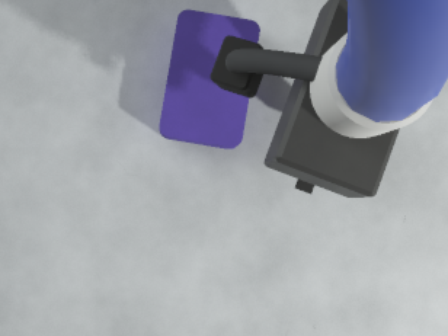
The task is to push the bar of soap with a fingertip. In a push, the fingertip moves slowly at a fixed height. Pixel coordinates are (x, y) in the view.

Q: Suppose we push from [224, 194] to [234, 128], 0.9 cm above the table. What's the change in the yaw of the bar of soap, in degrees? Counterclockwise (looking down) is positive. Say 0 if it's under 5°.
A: 12
